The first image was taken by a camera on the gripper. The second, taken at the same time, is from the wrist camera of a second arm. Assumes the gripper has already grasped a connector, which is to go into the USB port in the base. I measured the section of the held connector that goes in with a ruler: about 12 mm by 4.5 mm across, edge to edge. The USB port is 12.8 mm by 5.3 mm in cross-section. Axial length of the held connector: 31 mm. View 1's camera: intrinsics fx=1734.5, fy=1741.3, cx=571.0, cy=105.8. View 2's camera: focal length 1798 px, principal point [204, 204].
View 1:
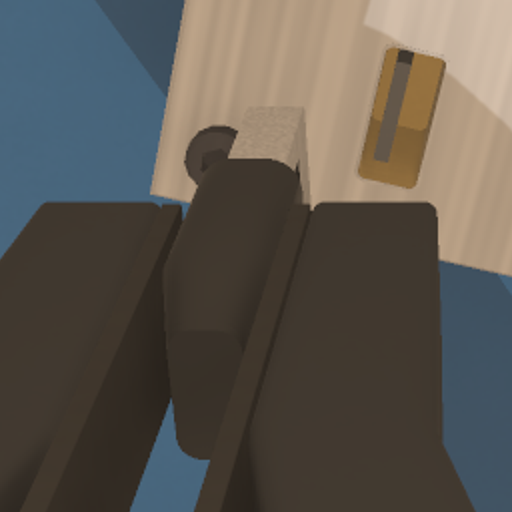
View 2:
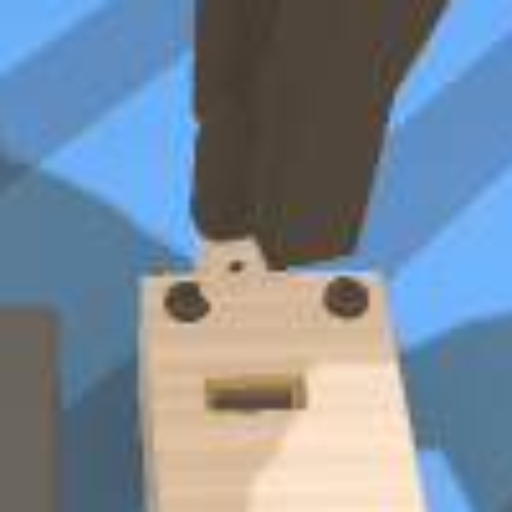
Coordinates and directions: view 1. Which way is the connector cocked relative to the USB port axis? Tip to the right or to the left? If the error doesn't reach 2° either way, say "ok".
ok
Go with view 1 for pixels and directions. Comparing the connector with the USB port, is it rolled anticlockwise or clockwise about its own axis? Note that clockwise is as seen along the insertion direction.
Anticlockwise
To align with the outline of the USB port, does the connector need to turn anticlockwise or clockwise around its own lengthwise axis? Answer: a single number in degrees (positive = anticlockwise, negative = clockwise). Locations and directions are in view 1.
-15
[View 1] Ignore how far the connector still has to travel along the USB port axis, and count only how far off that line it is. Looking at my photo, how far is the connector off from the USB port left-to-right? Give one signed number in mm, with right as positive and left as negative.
-8.3 mm
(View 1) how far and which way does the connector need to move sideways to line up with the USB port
8.3 mm right
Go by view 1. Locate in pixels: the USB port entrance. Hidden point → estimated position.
[401, 119]
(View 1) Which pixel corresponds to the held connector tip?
[281, 173]
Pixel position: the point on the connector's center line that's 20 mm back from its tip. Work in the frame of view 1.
[239, 304]
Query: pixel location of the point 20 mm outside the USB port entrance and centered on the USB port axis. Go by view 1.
[377, 230]
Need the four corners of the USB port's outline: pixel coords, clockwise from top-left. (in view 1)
[387, 45], [447, 59], [415, 190], [356, 176]
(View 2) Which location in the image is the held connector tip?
[245, 278]
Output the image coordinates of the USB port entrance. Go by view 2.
[255, 393]
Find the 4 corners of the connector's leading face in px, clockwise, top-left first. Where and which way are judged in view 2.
[193, 275], [285, 254], [298, 281], [205, 303]
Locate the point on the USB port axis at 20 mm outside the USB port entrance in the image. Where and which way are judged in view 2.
[269, 290]
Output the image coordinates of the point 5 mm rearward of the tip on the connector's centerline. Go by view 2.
[249, 252]
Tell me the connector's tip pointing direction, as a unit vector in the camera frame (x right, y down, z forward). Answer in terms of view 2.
[-0.06, 0.67, 0.74]
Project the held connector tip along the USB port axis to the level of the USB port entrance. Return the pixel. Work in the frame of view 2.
[238, 340]
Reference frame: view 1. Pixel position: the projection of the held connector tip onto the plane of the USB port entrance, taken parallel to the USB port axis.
[302, 110]
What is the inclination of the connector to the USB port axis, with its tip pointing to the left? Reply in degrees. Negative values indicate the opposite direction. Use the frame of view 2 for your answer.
0
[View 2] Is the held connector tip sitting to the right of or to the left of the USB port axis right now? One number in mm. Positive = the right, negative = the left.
-2.9
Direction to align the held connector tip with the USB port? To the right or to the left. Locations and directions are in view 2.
Right
